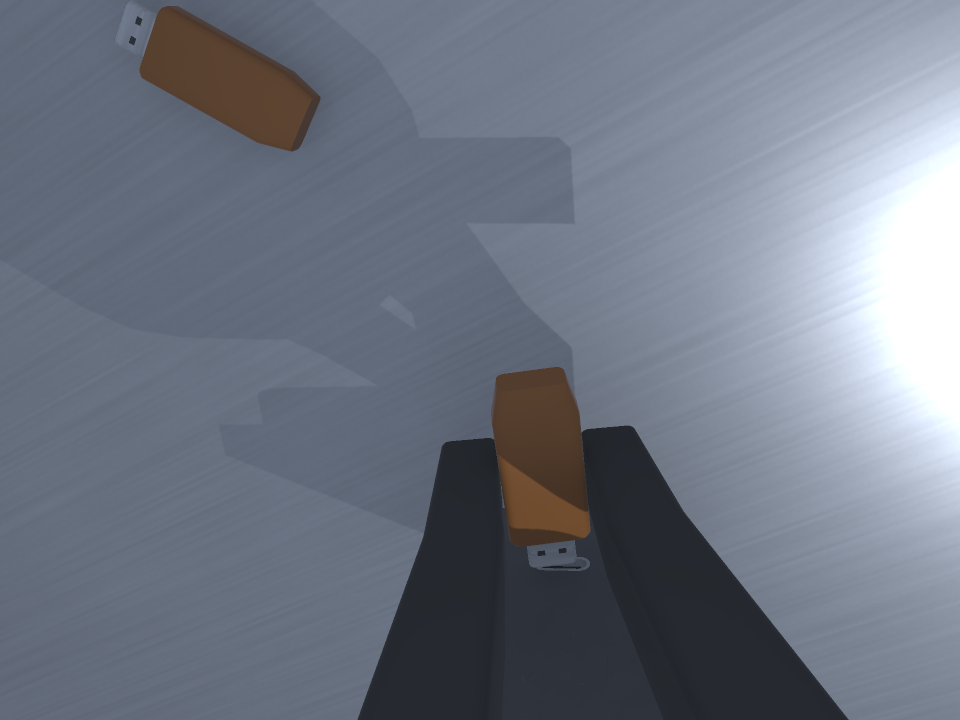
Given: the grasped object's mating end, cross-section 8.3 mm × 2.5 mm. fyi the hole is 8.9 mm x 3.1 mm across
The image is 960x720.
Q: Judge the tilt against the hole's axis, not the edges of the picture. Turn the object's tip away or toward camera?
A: toward
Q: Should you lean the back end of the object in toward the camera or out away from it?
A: away
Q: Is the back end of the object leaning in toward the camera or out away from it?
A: toward
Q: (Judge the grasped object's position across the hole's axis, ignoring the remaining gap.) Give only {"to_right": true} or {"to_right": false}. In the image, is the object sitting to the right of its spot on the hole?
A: {"to_right": false}
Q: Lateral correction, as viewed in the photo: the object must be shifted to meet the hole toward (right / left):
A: Right
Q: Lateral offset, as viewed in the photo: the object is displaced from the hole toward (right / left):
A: Left
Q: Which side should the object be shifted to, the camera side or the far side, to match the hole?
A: The far side, 1.6 mm.
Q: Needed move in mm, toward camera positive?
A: -1.6 mm
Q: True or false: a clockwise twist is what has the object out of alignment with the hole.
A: False
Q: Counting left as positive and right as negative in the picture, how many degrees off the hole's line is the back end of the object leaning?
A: 2°
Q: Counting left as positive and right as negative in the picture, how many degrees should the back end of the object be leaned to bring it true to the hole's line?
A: -2°
